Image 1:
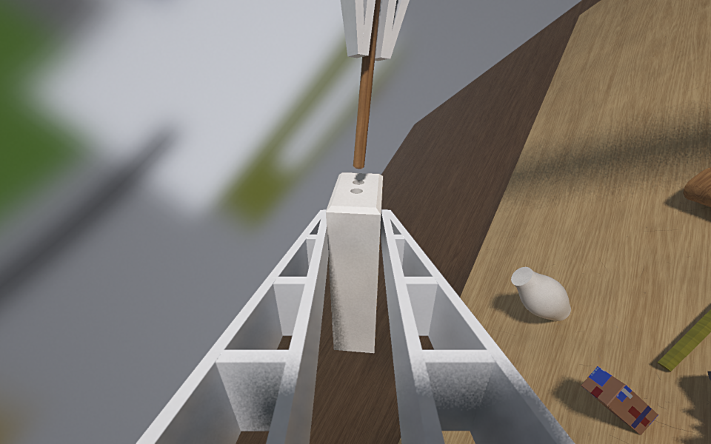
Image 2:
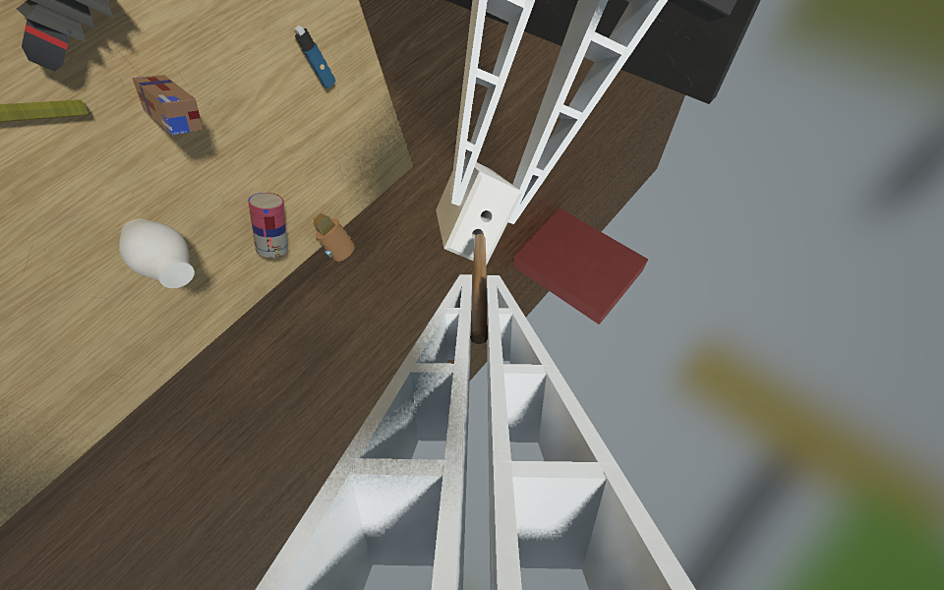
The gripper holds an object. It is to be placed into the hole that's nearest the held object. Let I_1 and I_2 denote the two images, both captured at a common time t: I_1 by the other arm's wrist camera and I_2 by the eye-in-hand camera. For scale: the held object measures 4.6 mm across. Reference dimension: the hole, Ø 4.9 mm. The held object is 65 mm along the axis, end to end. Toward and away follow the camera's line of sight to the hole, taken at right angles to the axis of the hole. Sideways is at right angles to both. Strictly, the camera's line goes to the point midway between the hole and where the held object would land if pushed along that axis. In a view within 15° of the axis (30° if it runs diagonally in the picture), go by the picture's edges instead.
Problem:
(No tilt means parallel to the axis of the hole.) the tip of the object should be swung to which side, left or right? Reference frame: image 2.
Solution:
left
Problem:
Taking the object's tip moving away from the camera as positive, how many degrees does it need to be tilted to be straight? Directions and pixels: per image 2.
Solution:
3°
